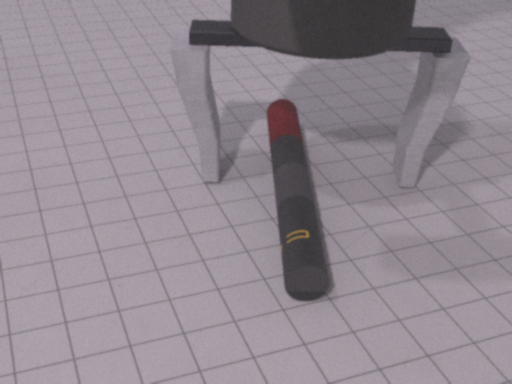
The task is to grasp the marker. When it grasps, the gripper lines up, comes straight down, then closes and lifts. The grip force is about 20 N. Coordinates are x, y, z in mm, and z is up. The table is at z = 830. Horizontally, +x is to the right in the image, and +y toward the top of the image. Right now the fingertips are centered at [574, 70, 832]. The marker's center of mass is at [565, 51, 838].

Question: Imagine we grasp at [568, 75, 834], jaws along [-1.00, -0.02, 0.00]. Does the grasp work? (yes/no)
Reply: yes
